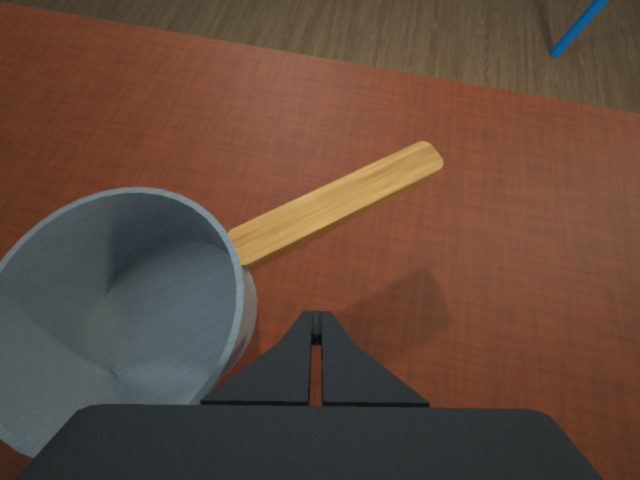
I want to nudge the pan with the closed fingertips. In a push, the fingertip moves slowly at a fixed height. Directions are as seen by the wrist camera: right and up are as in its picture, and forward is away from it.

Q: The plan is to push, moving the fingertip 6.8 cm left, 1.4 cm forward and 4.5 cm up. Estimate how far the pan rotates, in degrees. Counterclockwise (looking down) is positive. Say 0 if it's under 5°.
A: 25

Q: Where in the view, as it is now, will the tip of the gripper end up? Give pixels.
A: (197, 229)

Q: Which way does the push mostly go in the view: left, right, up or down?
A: left

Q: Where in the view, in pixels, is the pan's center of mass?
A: (171, 302)
